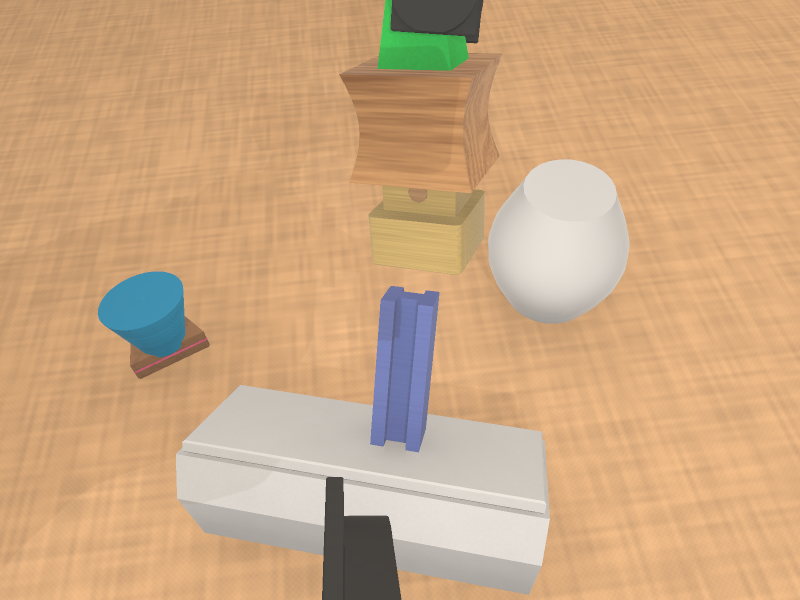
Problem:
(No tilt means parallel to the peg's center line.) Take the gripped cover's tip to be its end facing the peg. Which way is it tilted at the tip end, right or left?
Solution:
right

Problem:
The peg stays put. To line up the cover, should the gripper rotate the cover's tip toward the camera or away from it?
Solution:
Rotate the tip 12.9° toward the camera.

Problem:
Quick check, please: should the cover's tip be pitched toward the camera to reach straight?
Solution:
Yes

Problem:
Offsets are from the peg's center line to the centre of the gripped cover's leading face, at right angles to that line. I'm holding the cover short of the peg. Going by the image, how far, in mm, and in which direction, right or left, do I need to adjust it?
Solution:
4 mm, left

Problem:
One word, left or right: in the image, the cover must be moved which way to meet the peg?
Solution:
left

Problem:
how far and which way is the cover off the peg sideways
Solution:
4 mm right

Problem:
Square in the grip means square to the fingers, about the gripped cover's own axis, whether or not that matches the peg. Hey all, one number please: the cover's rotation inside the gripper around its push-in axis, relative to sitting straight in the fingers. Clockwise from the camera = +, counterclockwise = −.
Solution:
12.6°

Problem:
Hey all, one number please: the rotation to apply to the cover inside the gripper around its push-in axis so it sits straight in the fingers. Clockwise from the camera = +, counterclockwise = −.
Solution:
-12.6°

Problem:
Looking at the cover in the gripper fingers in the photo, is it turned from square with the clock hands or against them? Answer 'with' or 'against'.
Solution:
with

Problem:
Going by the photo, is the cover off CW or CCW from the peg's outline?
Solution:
It's off 10.3° CW.

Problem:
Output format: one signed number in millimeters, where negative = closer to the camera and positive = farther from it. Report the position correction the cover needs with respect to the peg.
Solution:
3

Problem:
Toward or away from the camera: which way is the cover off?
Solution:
Toward the camera

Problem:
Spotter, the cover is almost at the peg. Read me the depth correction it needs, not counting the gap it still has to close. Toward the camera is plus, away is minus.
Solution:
-3 mm
